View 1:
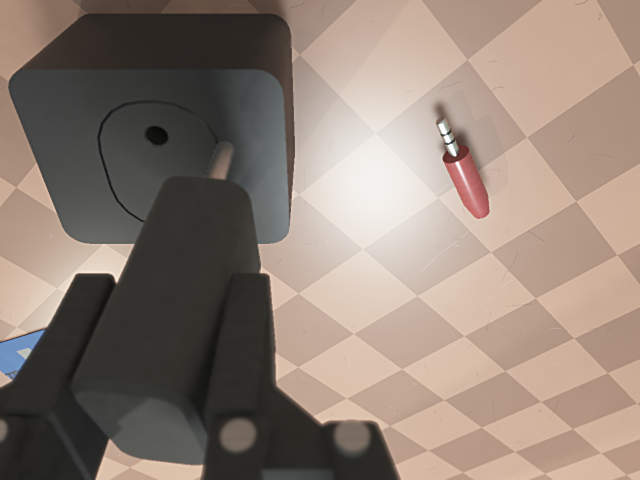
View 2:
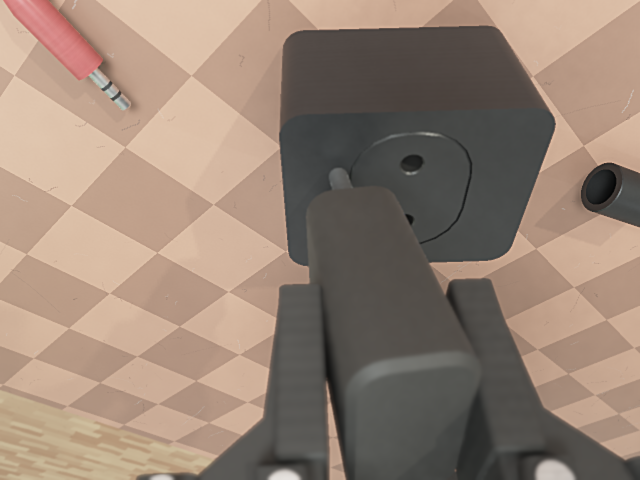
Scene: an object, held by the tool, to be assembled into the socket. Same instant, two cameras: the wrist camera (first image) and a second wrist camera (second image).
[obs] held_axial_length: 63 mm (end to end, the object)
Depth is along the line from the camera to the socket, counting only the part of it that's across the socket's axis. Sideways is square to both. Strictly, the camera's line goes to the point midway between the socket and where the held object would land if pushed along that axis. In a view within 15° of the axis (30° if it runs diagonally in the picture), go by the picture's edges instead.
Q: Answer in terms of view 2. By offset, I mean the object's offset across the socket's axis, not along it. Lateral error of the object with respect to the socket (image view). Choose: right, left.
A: Left

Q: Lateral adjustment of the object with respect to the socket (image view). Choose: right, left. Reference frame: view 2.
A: Right

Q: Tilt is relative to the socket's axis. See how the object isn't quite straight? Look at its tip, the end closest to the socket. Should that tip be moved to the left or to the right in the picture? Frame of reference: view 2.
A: Right

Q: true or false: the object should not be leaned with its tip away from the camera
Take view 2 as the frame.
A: true

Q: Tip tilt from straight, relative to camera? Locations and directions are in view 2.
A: 9° away from the camera.

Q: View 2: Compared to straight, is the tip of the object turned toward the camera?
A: No
